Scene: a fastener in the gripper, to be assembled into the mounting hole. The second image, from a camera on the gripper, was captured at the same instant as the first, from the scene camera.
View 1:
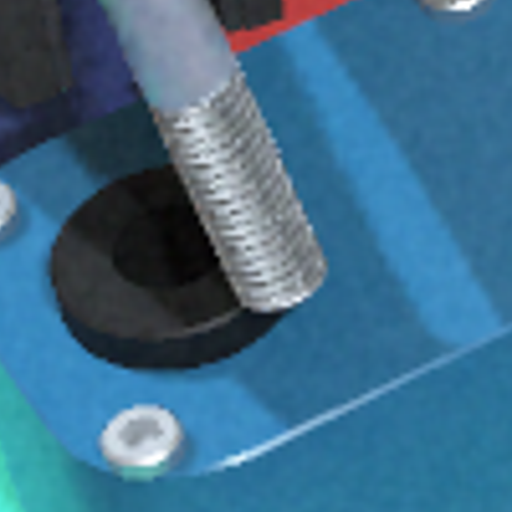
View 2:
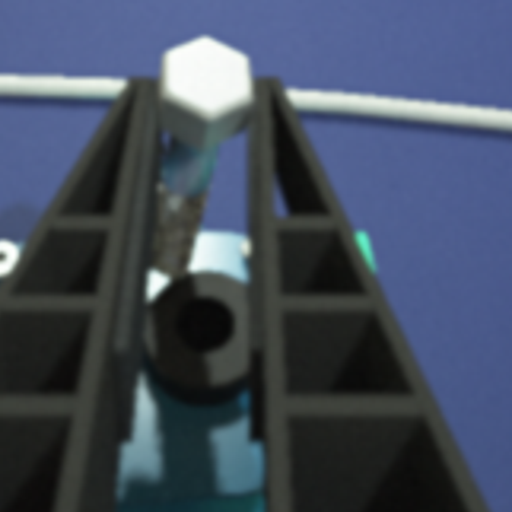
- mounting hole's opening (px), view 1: (170, 246)
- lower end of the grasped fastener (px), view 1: (282, 280)
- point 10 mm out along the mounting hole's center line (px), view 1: (145, 161)
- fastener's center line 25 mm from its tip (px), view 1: (175, 47)
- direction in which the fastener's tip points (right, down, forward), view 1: [0.22, 0.70, 0.68]
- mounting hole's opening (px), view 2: (205, 323)
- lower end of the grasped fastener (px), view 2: (170, 256)
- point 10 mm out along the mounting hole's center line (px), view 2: (208, 277)
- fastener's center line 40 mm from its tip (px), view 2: (203, 95)
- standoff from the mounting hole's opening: 1.8 mm
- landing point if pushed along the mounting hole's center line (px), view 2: (170, 264)
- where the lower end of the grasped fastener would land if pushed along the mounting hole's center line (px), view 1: (286, 295)
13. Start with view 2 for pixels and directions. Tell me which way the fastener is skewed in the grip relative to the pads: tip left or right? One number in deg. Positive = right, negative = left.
-9
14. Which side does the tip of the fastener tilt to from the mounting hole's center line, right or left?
left
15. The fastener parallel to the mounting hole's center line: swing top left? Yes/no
yes
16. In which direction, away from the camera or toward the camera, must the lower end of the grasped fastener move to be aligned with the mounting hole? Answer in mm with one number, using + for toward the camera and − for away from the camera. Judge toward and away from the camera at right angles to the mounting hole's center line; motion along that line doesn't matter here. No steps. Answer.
10.2
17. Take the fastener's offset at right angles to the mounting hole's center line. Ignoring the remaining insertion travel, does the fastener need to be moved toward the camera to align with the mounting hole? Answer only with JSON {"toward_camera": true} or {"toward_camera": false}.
{"toward_camera": true}
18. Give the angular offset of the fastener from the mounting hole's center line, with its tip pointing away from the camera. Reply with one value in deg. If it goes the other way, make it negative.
9
